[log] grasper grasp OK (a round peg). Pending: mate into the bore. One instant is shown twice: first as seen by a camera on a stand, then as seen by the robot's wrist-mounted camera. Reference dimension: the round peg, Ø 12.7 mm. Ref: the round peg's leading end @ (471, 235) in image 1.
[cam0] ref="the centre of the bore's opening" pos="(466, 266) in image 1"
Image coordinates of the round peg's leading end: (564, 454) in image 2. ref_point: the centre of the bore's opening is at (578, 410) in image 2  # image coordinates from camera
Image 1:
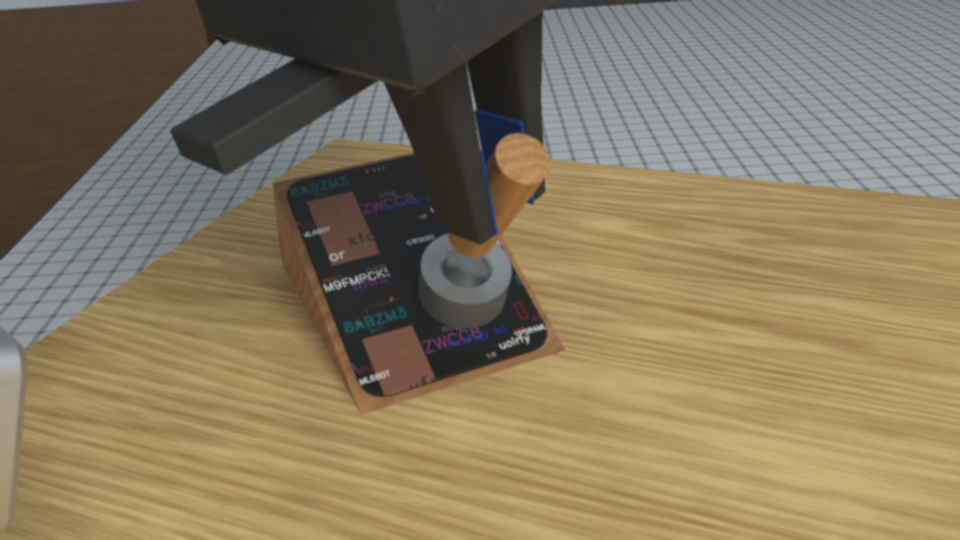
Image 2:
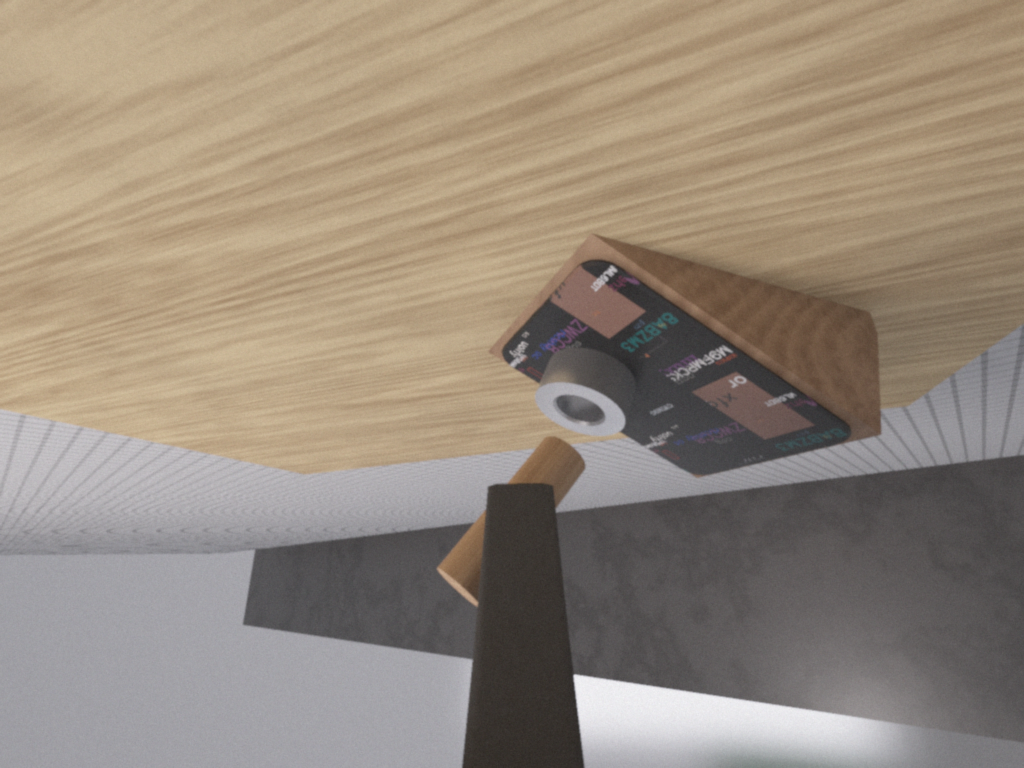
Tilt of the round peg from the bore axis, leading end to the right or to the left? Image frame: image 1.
Left

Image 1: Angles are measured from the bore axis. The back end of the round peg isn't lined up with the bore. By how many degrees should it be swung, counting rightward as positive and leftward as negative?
-11.9°

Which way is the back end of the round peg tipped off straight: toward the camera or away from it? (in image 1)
The back end is tipped toward the camera.

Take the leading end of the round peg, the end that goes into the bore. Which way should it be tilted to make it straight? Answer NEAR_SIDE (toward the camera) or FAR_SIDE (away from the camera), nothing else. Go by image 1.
NEAR_SIDE
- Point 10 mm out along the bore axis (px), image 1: (470, 243)
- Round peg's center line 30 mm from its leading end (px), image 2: (488, 551)
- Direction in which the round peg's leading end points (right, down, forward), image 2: [0.61, -0.64, 0.47]
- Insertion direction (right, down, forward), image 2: [0.36, -0.79, 0.50]
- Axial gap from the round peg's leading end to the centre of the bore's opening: 13.2 mm
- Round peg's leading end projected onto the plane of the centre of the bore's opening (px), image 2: (579, 411)
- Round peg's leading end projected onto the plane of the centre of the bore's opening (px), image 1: (466, 266)
